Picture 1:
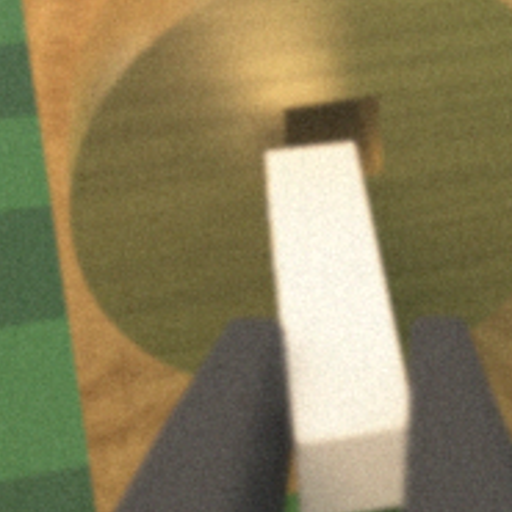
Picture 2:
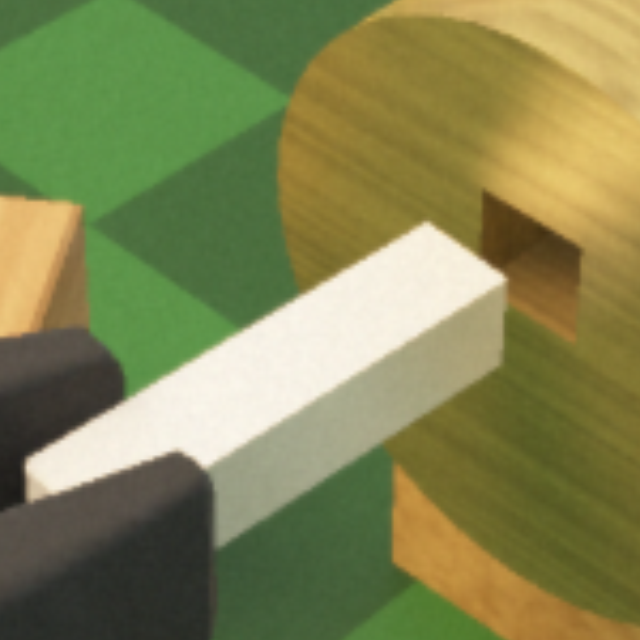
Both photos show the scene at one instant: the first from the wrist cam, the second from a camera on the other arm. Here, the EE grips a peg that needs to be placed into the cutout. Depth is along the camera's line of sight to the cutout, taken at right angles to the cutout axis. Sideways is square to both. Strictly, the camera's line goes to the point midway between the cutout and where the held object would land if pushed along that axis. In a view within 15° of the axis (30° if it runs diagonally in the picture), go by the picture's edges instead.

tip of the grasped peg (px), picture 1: (311, 181)
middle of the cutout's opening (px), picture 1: (333, 141)
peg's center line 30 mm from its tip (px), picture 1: (351, 436)
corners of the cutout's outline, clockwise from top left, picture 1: (283, 107), (378, 94), (380, 173), (288, 187)
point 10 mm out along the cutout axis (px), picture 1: (354, 205)
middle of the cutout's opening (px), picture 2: (529, 266)
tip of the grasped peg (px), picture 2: (467, 291)
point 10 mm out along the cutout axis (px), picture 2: (427, 341)
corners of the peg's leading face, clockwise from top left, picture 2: (430, 220), (509, 276), (505, 361), (427, 305)
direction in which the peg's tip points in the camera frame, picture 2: [0.67, -0.38, 0.64]
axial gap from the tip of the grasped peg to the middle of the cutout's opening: 3.1 mm
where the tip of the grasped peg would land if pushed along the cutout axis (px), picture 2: (498, 268)
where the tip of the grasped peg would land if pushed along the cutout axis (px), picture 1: (305, 161)
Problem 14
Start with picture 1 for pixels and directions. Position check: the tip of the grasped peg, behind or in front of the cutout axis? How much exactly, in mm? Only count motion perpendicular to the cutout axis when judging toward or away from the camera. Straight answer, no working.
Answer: behind, 1.2 mm
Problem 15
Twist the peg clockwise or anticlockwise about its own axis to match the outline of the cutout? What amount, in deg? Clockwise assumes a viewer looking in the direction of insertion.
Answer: 0°
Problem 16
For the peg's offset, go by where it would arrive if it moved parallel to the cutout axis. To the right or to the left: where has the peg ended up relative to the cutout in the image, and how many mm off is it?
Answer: To the left, 2.9 mm
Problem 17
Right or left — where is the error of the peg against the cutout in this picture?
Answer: Left
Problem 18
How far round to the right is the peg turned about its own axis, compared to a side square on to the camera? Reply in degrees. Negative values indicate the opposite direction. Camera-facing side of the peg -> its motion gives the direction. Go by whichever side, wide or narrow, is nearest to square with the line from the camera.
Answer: 5
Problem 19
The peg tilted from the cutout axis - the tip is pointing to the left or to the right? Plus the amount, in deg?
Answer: right, 4°
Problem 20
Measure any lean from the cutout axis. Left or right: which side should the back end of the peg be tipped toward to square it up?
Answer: Right
